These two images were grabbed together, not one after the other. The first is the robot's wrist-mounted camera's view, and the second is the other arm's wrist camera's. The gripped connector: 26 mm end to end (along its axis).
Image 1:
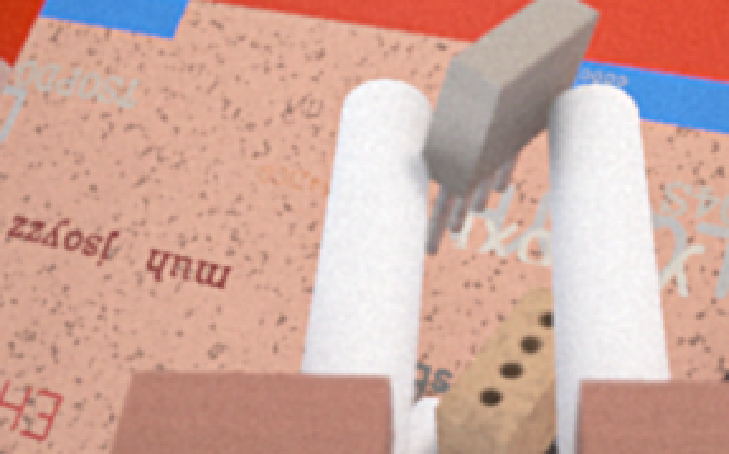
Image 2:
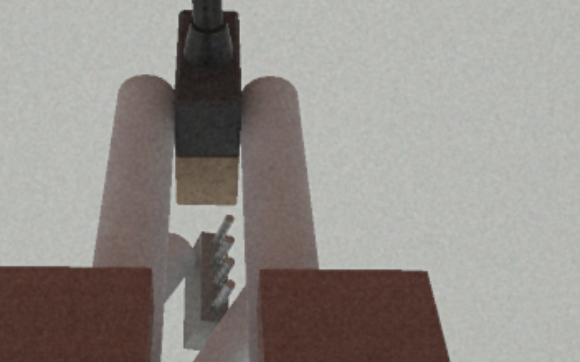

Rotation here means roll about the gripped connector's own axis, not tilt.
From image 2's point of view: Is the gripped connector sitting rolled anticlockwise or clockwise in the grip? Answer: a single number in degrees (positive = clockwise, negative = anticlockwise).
-31.2
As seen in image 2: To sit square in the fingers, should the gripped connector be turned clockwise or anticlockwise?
clockwise
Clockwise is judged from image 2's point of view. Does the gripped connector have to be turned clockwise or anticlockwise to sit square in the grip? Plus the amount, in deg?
clockwise, 31.2 degrees
